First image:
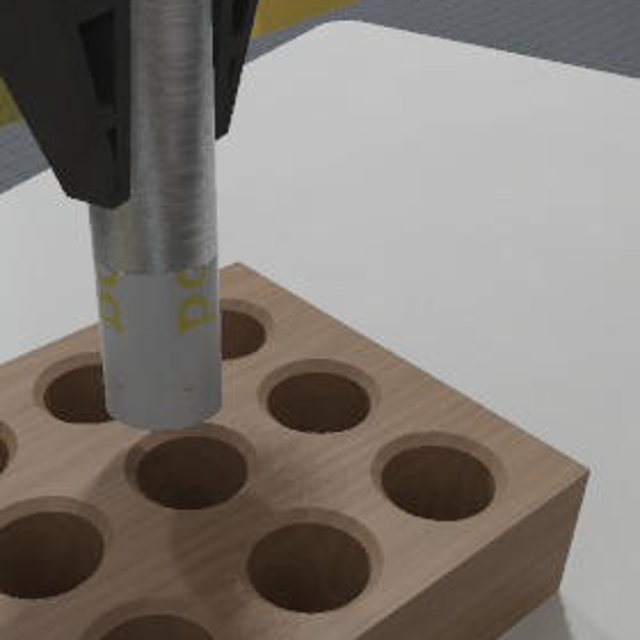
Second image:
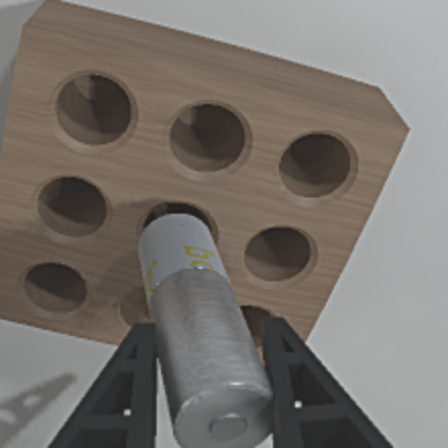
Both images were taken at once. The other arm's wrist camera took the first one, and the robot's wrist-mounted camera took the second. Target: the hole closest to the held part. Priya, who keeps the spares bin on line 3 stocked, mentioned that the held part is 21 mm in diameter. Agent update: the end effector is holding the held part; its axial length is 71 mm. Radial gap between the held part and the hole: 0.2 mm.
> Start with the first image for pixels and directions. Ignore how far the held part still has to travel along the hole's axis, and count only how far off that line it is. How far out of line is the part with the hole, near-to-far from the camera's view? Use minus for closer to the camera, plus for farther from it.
+3.0 mm
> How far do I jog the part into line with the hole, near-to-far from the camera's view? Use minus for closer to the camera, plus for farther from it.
-3.0 mm
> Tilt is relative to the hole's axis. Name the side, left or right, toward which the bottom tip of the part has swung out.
left
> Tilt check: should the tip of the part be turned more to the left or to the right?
right
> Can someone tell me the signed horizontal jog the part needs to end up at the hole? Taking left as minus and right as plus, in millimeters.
+4.0 mm
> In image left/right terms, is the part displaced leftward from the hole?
Yes
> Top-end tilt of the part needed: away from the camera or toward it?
The top end needs tilting 10.3° toward the camera.
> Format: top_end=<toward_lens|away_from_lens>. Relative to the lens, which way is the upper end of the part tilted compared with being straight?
top_end=away_from_lens
